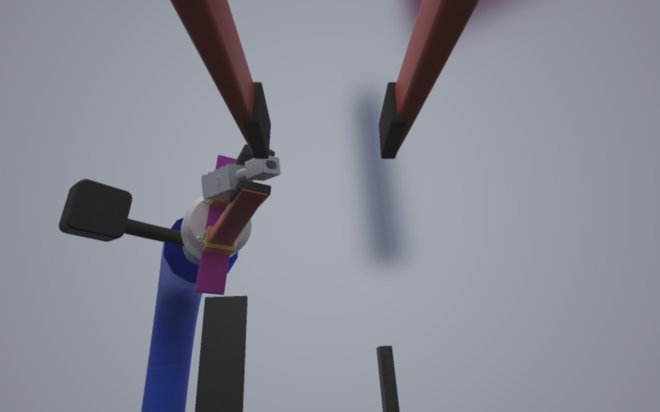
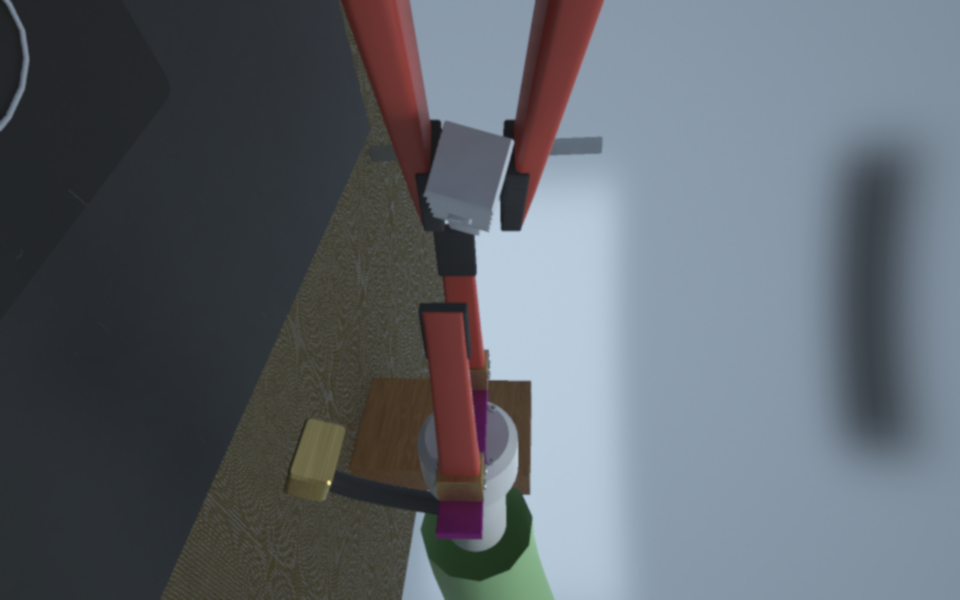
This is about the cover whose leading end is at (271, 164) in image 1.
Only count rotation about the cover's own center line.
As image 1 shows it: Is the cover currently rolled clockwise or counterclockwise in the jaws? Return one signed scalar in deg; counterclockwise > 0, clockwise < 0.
16
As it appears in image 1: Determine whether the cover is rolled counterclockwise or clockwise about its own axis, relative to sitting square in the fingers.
Counterclockwise
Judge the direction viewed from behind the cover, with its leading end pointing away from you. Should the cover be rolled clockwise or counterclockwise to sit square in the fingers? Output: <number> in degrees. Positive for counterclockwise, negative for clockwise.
16
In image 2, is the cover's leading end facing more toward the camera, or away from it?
Away
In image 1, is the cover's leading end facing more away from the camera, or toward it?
Toward
